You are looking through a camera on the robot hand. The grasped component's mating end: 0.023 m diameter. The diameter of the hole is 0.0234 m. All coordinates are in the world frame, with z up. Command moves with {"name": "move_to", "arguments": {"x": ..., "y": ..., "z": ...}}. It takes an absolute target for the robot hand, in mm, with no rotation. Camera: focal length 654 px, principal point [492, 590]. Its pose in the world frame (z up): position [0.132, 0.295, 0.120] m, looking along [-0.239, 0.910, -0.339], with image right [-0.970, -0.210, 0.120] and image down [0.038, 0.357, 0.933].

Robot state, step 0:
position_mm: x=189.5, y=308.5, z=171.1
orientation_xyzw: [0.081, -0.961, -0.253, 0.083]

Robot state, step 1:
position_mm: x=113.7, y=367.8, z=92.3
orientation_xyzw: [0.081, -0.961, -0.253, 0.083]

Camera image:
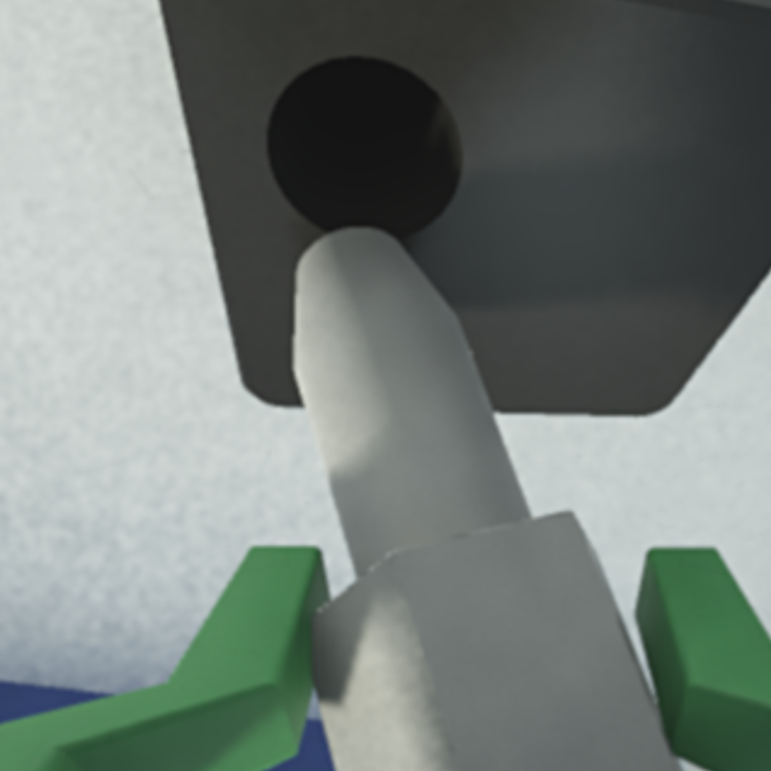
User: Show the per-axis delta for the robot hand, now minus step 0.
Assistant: x=-75.8, y=59.3, z=-78.8
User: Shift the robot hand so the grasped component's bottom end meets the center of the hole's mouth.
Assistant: {"name": "move_to", "arguments": {"x": 112.1, "y": 353.2, "z": 89.6}}
